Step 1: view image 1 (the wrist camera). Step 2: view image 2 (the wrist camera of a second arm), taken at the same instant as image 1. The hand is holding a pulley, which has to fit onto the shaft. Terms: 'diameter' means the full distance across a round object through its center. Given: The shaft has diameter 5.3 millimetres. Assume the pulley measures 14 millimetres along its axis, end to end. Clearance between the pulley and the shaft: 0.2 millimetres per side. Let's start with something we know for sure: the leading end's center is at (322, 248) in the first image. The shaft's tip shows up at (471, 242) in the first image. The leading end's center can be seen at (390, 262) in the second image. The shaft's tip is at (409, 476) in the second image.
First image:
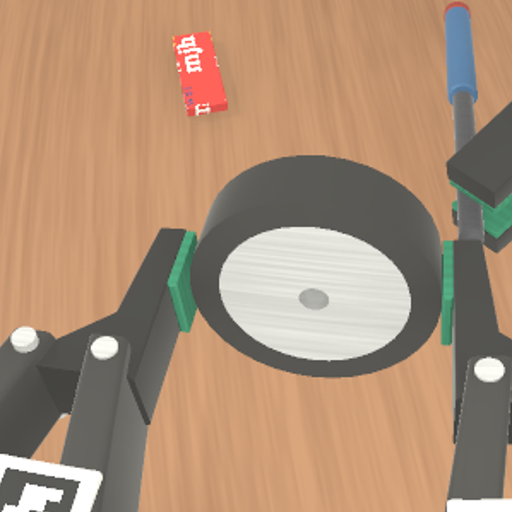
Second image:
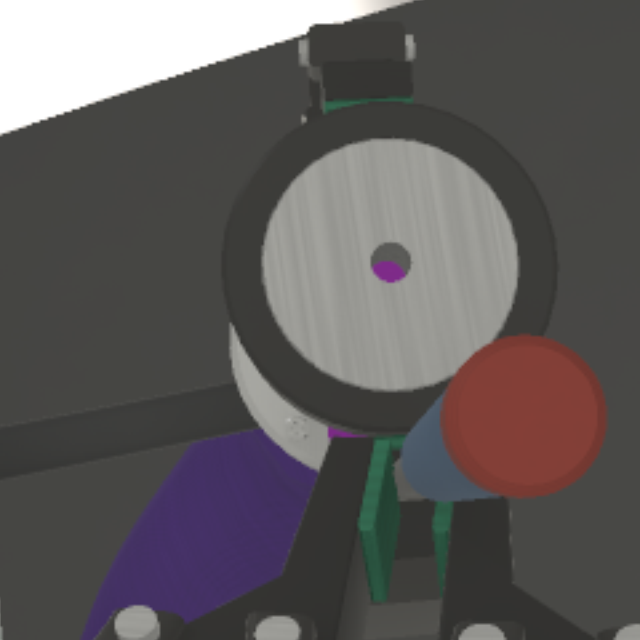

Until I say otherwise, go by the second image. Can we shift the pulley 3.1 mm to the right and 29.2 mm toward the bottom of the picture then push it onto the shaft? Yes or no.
Yes. It's already straight, so go ahead.

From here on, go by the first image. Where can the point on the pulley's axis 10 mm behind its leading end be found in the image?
(316, 284)

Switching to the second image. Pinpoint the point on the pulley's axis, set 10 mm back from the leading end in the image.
(387, 274)

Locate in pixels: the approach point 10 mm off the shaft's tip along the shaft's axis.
(405, 478)

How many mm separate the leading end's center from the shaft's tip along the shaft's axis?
2.6 mm

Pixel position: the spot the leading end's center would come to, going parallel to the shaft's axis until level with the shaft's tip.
(391, 258)

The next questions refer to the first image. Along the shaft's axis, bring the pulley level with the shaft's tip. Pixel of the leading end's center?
(323, 240)

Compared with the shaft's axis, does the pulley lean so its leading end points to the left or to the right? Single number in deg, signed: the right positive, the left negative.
1
